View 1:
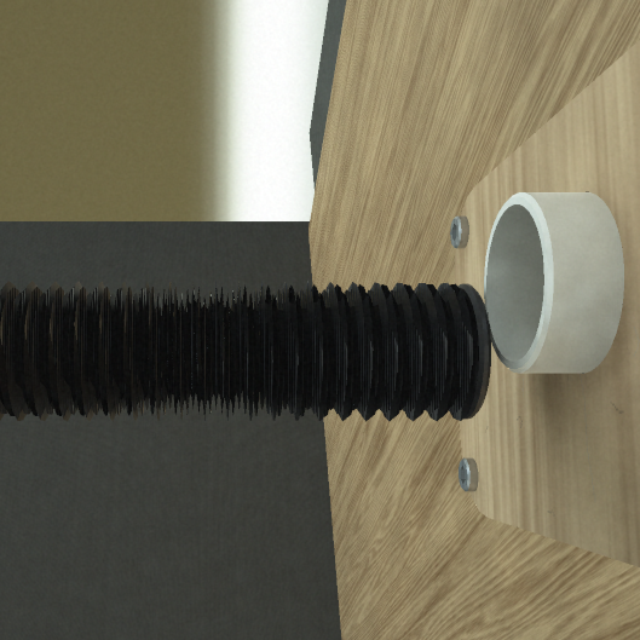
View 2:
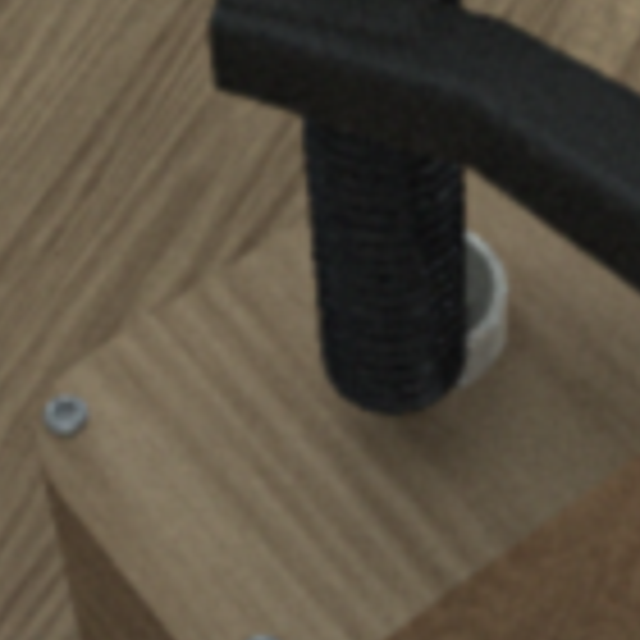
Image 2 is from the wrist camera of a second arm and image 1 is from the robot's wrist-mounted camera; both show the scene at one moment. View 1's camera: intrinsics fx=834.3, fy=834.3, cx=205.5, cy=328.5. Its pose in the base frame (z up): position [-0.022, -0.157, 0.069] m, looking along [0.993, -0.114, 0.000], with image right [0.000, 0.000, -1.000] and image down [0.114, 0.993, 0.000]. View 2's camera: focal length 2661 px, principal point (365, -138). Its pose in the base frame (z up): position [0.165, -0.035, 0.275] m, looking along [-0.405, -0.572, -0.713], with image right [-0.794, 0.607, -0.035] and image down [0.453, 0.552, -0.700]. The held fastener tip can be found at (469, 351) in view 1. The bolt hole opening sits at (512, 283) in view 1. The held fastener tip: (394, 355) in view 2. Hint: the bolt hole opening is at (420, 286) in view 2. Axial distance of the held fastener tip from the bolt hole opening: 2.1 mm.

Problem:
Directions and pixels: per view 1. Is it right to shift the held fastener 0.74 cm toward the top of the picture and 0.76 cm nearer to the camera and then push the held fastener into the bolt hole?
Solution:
Yes. It's already straight, so go ahead.
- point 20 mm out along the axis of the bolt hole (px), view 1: (321, 283)
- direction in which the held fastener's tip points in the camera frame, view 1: [1.00, 0.00, 0.00]
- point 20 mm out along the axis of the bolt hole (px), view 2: (415, 172)
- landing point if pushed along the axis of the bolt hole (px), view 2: (394, 366)
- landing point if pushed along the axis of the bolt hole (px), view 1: (487, 351)
